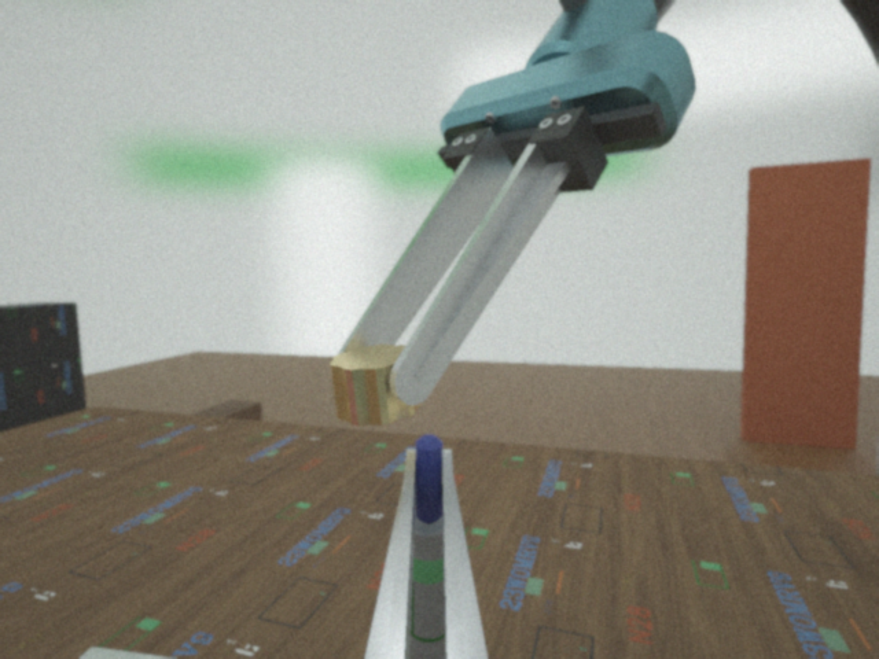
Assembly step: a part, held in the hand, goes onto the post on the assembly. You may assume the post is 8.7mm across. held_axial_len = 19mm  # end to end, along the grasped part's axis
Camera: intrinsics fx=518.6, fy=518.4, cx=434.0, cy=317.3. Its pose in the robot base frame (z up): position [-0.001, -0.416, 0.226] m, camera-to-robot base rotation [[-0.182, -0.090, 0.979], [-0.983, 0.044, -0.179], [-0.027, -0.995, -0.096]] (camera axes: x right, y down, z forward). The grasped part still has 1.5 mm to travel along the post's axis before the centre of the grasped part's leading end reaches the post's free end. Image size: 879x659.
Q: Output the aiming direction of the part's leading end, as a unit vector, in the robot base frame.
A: [0.11, -0.08, -0.99]
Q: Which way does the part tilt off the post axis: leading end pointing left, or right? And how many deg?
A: 5° right
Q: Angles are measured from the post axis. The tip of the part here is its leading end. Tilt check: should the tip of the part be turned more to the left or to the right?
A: left
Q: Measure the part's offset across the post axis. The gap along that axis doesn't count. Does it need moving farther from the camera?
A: No.
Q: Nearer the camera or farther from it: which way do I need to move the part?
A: Nearer the camera.
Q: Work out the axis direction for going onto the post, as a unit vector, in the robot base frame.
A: [0.16, 0.00, -0.99]
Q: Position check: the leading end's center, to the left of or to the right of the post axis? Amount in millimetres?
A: 16.2 mm left
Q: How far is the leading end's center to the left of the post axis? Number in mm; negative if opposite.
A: 16.2
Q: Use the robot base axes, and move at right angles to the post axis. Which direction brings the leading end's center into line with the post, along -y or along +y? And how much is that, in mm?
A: 13.8 mm -y
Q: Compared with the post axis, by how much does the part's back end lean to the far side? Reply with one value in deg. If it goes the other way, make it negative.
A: 2
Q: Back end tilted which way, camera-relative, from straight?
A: Away from the camera.
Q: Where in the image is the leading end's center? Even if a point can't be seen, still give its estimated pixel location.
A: (379, 408)
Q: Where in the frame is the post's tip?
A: (429, 437)
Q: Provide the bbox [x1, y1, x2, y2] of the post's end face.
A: [421, 434, 436, 441]
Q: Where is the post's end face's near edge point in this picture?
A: (429, 441)
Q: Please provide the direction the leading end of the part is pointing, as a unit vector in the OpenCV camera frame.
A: [0.09, 0.97, 0.21]
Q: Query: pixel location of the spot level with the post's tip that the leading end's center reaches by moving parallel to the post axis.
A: (379, 412)
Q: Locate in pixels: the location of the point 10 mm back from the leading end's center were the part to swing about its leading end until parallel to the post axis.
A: (378, 382)
